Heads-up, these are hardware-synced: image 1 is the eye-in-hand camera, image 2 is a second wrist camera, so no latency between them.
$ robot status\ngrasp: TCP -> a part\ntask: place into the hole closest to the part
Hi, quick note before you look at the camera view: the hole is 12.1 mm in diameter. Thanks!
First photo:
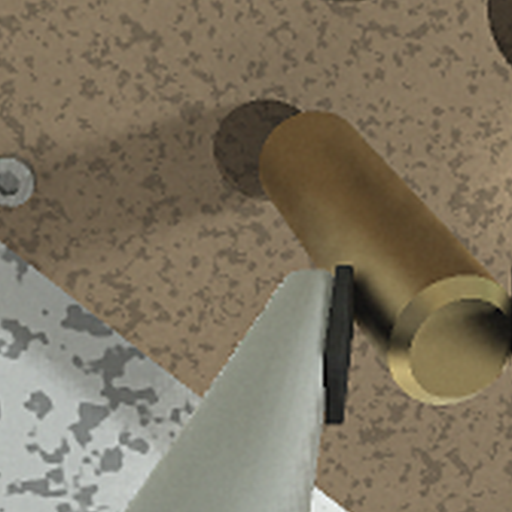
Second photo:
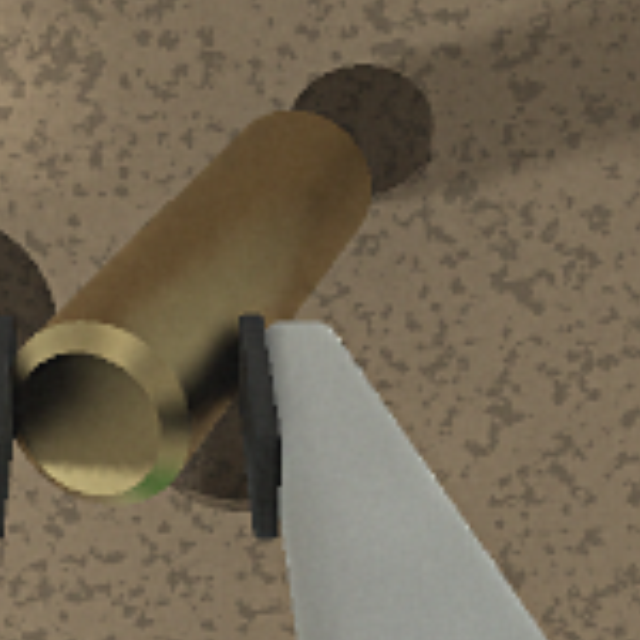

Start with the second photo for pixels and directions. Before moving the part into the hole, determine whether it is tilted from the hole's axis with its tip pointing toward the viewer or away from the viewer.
Away

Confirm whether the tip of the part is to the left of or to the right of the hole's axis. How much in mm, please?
5 mm left

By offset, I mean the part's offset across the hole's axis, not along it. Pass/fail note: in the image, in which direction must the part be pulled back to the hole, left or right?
Right

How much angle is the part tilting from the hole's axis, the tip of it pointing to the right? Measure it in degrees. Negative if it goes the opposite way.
20

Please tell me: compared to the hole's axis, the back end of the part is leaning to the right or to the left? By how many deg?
20 deg left

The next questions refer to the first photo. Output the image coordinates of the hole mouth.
(267, 150)

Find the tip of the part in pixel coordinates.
(307, 157)

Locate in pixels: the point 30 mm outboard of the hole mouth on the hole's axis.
(231, 261)

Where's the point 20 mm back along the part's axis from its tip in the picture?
(366, 231)

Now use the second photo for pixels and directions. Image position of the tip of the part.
(302, 177)

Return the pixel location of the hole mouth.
(360, 136)

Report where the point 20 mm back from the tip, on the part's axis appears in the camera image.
(220, 272)

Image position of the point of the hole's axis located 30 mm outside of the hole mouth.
(410, 301)

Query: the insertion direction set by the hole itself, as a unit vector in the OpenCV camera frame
[0.00, -0.31, 0.95]

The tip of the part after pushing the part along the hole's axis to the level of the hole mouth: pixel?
(296, 150)

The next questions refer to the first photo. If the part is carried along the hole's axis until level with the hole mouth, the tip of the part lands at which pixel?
(312, 140)

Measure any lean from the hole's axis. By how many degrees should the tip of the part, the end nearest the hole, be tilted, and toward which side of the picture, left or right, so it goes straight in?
21° to the right

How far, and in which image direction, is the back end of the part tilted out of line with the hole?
21° to the right

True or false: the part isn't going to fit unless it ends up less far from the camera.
False

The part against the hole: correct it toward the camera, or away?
away
